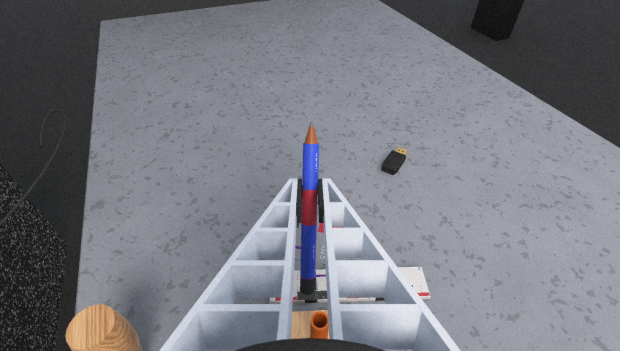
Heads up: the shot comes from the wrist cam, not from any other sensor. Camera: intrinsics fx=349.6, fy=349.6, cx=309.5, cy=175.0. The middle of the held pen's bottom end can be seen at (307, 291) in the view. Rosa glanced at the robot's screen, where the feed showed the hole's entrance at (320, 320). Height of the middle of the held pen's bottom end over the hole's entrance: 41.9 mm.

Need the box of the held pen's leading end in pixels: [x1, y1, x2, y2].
[301, 289, 313, 294]

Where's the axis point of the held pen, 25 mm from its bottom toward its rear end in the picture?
(308, 251)

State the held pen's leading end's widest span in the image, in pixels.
12

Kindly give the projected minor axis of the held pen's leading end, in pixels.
6

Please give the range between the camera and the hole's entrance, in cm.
25.2 cm

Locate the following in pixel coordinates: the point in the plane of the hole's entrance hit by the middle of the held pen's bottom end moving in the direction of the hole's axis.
(307, 323)

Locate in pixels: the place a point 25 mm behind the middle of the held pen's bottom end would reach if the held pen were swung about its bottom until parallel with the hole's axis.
(307, 268)

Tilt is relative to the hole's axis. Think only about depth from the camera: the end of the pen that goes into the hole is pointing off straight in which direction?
Toward the camera

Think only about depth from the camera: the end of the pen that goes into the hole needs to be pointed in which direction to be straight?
Away from the camera

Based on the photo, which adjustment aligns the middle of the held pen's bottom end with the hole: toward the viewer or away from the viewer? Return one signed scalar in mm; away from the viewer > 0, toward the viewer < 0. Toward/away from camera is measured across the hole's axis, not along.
+2
